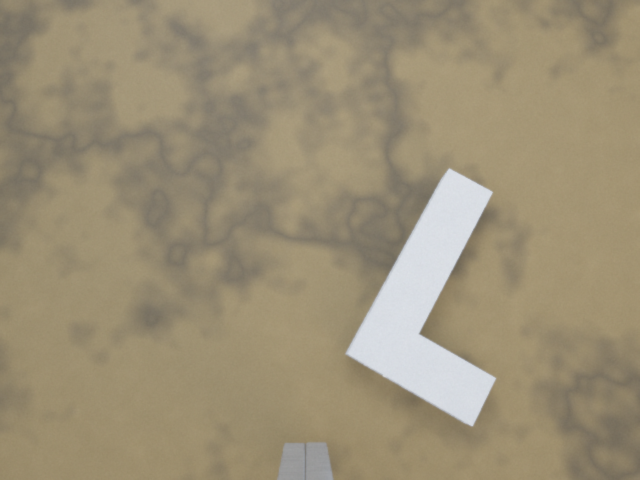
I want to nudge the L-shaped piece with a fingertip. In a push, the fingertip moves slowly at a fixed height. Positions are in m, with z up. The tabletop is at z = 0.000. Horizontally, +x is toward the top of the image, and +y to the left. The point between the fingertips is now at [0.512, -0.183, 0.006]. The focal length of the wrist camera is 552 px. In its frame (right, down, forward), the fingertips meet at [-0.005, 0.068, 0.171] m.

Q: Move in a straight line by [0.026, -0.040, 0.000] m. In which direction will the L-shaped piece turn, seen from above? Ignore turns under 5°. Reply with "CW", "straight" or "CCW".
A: CCW
